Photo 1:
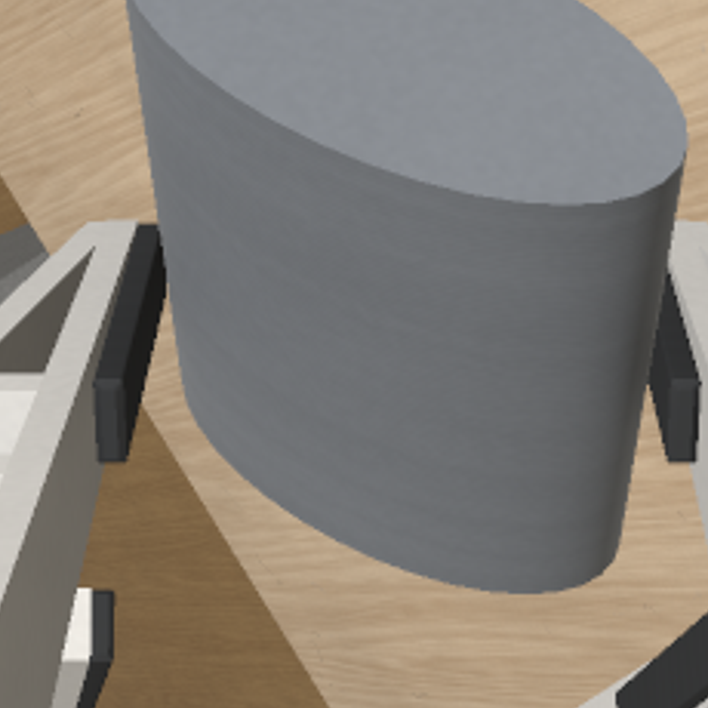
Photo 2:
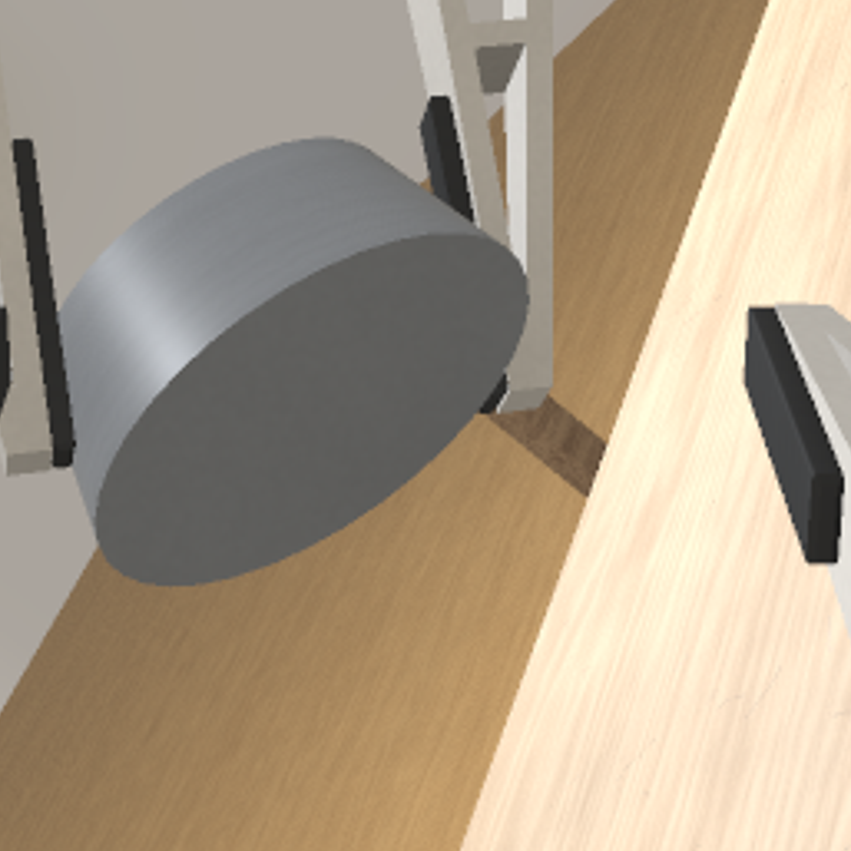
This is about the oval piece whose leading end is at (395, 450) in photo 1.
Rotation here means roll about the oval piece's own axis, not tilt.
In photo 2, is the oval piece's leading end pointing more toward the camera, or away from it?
Toward
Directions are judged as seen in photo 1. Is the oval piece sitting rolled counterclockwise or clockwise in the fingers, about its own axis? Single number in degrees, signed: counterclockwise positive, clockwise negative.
-30
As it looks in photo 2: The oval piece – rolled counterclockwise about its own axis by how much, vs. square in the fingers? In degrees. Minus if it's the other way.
30
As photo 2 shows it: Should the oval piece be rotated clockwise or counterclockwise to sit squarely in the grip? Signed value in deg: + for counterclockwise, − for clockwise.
-30
